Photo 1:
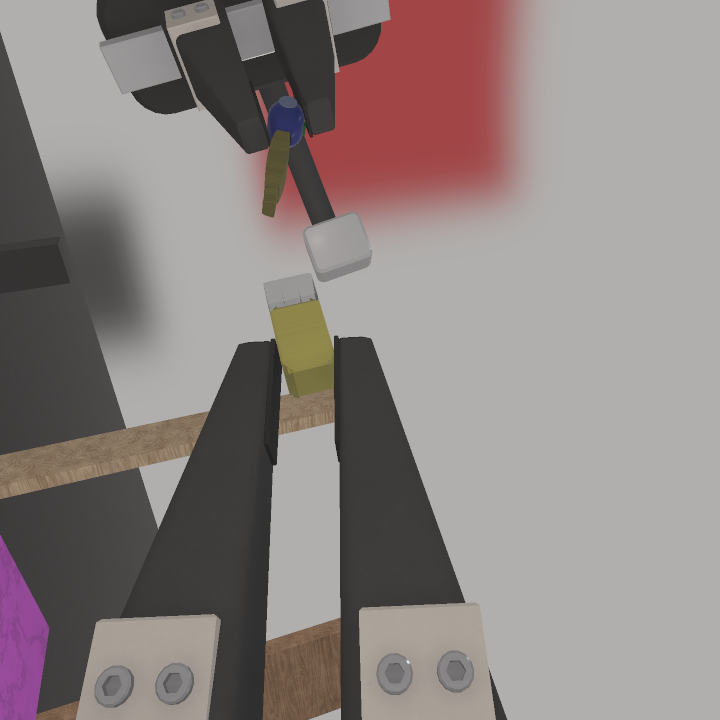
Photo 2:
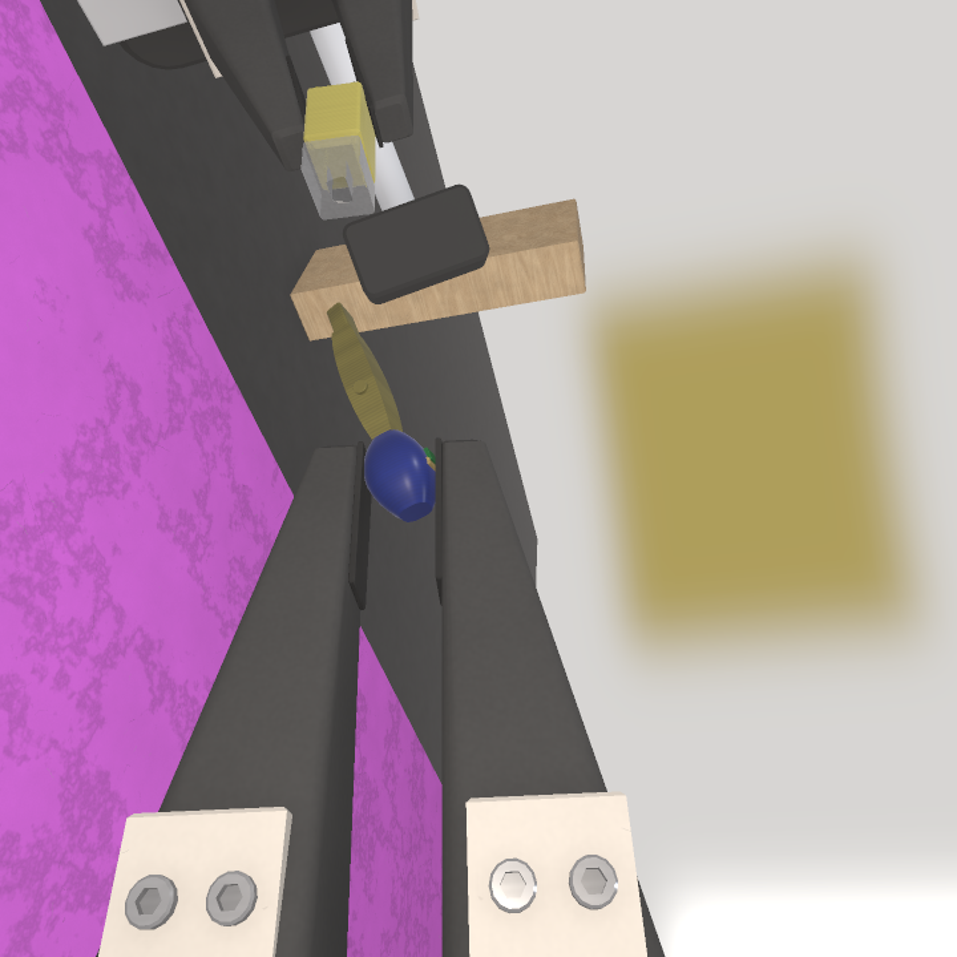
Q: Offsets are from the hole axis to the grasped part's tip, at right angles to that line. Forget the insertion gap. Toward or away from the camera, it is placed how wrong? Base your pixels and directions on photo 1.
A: Too much toward the camera
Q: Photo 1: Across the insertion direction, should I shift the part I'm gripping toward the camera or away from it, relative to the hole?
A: I should shift it away from the camera.
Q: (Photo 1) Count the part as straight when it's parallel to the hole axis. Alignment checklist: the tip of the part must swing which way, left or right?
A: right
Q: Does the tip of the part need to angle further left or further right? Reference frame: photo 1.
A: Further right
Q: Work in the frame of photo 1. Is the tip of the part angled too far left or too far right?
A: Too far left
